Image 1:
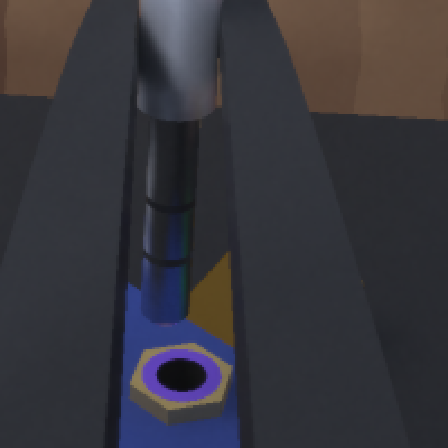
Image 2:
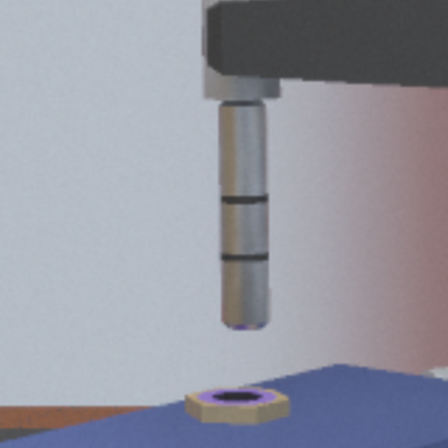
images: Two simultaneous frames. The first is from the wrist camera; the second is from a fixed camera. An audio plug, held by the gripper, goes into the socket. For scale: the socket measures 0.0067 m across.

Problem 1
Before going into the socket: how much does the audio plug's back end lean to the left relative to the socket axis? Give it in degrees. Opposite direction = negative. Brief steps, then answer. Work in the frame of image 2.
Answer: Bottom at (245, 328)
30 mm back along its center line: (242, 98)
If it were straight, that would be at (243, 98)
The difference has a component of 1.1 px to the left
At about 7.69 px/mm, that's 1.1 / 7.69 = 0.1 mm
Its back end leans asin(0.1 / 30) = 0° that way
Answer: 0

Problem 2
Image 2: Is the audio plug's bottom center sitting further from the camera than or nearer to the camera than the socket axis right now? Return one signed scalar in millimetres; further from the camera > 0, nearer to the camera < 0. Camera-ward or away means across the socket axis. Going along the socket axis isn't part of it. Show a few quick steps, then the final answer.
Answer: Image 2: bottom at (245, 328), socket at (237, 396)
Image 1: bottom at (164, 315), socket at (181, 375)
Let g be the gap along the axis, d the offset away from image 2's camera, and s the offset to the right in image 2
s ≈ 1.2 mm
In image 2 it looks 8.8 mm out along the axis: 0.98 g + 0.2 d = 8.8
In image 1 it looks -2.5 mm across the axis (right is positive): 1.0 d - 0.03 s = -2.5
Solving: g = 9.5 mm, d = -2.5 mm
Answer: -2.5

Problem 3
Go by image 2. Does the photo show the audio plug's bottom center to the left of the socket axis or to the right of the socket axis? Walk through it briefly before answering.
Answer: Bottom at (245, 328), socket at (237, 396)
Gap along the axis ≈ 9.5 mm
Pushed straight in, it lands at (246, 400)
Its miss has a component of 9.3 px to the right
Scale that way ≈ 7.64 px/mm
Offset = 9.3 / 7.64 = 1.2 mm
Answer: right
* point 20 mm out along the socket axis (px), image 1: (186, 238)
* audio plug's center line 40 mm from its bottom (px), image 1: (179, 27)
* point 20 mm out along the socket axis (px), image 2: (235, 245)
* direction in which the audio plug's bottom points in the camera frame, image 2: [0.02, 1.00, 0.01]
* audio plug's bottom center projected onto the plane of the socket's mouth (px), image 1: (162, 380)

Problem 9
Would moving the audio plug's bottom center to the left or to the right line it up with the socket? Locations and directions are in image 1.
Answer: right

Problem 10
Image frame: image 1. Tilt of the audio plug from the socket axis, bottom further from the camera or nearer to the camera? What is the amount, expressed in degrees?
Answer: 0 degrees
